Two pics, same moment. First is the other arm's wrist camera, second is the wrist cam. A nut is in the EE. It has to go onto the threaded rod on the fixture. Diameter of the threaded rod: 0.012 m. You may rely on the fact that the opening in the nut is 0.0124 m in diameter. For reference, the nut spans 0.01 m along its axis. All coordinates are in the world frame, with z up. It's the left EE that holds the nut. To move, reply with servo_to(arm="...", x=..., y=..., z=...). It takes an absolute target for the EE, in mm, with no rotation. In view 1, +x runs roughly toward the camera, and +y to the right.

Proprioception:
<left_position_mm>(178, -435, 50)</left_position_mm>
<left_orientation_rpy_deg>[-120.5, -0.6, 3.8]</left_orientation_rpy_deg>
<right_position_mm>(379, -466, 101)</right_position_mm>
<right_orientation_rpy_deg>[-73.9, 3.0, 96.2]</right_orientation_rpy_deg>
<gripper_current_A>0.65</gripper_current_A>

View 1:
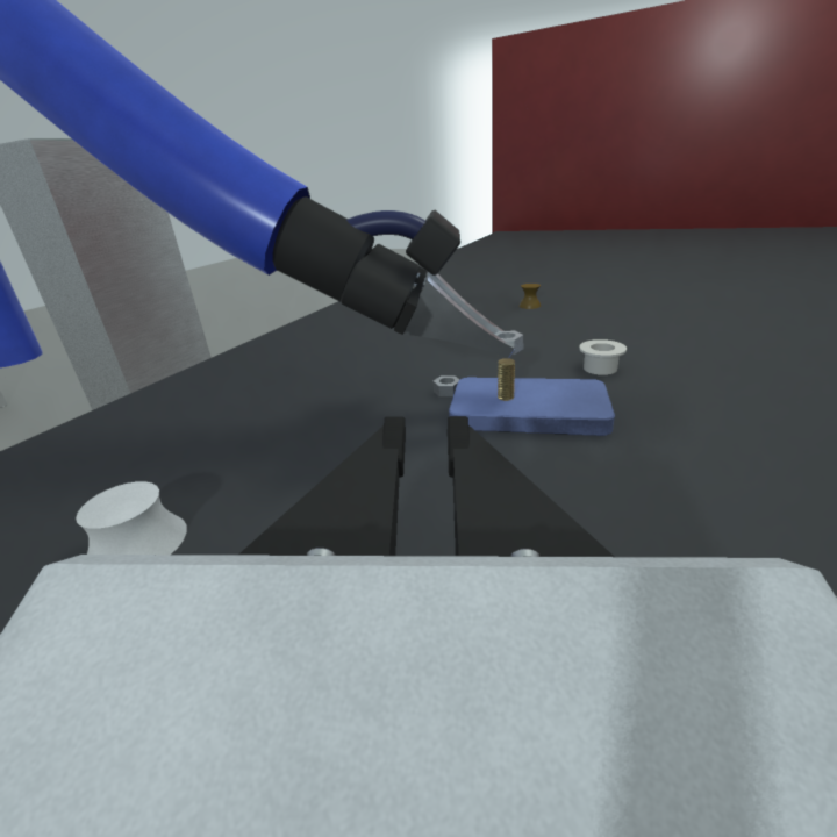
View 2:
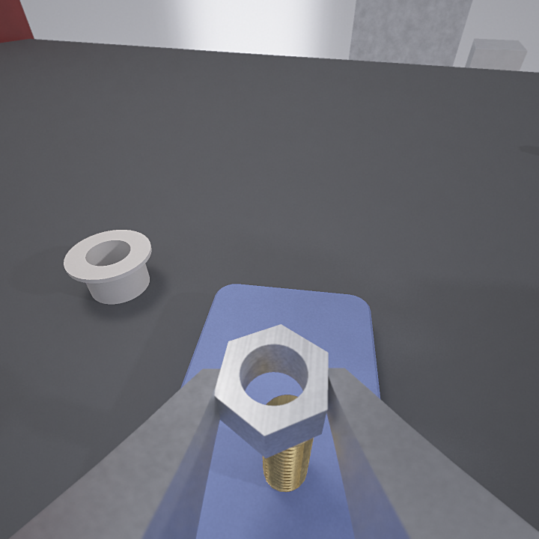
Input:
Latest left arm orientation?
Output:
[-120.5, -0.6, 3.8]
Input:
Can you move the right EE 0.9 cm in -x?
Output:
servo_to(arm="right", x=370, y=-466, z=101)
